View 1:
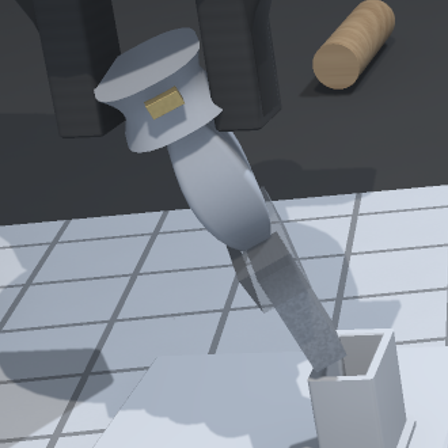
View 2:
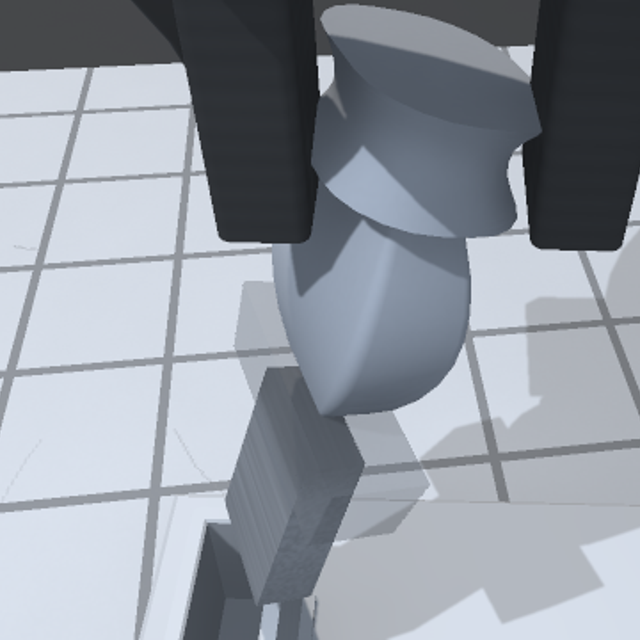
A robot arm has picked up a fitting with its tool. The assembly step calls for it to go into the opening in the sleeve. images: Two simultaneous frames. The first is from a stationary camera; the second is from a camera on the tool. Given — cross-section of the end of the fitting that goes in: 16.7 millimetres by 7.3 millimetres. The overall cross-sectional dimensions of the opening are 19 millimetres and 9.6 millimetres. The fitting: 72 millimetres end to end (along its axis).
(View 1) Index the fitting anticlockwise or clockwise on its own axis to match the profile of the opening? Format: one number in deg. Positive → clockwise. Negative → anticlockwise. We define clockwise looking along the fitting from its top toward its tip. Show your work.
Across its tip, its midline runs from [310, 354] to [339, 338]
Matched to the opening, that would run from [310, 351] to [339, 342]
So it's rolled about 23° anticlockwise
=> 23
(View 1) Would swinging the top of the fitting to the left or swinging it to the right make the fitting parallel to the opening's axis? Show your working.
Tip at [324, 346]
50 mm back along its center line: [205, 157]
If it were straight, that would be at [288, 124]
The difference has a component of 86.9 px to the left
At about 5.22 px/mm, that's 86.9 / 5.22 = 16.6 mm
Its top leans asin(16.6 / 50) = 19° that way, so its tip points to the right
=> right
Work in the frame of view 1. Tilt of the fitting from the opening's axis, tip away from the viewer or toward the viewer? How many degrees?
away, 5°
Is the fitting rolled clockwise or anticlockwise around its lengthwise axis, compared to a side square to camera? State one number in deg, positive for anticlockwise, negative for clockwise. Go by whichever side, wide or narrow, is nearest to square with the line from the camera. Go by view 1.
-4
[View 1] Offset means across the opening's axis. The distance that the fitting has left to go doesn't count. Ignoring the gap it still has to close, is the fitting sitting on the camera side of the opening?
Yes
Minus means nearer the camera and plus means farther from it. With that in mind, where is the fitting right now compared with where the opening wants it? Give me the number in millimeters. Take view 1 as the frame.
-1.8 mm
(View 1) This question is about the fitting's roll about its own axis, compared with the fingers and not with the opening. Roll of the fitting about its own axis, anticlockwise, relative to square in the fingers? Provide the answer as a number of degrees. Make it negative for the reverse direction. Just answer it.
25
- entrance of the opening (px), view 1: [351, 354]
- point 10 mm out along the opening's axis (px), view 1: [345, 312]
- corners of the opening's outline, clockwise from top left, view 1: [339, 334], [382, 333], [364, 374], [319, 376]
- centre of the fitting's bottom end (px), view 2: [265, 549]
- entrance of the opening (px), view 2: [229, 586]
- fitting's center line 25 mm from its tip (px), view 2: [313, 414]
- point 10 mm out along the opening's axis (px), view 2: [220, 547]
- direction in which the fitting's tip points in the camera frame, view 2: [-0.32, 0.82, 0.47]
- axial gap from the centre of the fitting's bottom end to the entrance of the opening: 3.7 mm
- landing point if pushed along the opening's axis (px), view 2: [267, 564]
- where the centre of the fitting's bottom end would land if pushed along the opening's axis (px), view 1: [327, 362]
